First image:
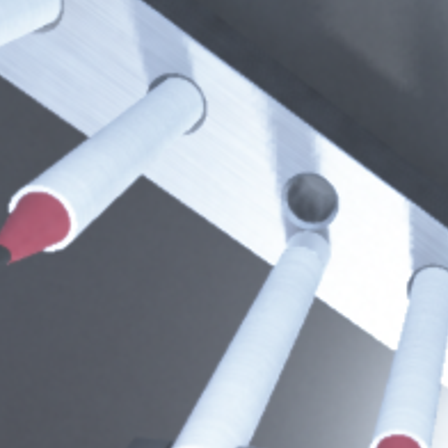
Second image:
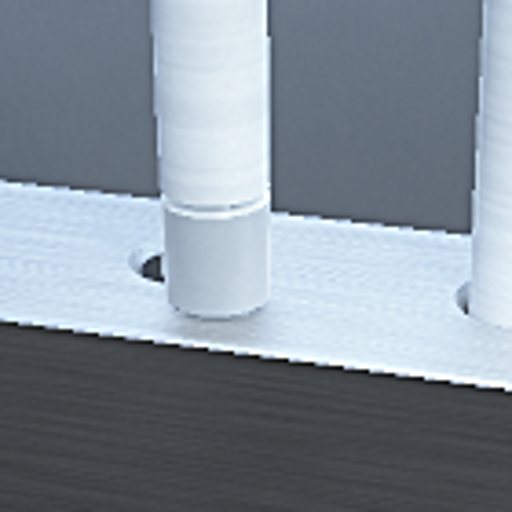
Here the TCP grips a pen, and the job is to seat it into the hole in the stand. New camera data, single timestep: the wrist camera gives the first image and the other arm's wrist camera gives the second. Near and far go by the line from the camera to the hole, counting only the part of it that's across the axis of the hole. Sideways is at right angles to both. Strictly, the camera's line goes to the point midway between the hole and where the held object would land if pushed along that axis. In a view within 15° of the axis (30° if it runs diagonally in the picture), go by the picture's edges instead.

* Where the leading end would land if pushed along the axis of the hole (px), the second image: [218, 305]
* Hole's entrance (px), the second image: [192, 258]
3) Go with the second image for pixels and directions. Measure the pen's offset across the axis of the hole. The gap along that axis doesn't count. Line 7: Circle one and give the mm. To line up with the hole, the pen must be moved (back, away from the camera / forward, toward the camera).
Back, away from the camera, 10.7 mm
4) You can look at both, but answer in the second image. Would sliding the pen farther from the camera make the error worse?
No
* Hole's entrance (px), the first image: [310, 201]
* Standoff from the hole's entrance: 0.1 mm
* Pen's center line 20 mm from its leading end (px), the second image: [211, 83]
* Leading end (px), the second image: [218, 303]
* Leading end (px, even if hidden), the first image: [309, 251]
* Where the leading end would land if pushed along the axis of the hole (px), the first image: [309, 251]
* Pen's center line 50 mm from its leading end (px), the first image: [258, 352]
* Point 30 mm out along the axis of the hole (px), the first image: [281, 252]
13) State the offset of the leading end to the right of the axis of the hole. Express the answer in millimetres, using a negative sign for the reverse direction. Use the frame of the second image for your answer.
2.2
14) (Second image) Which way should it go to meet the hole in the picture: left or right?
Left
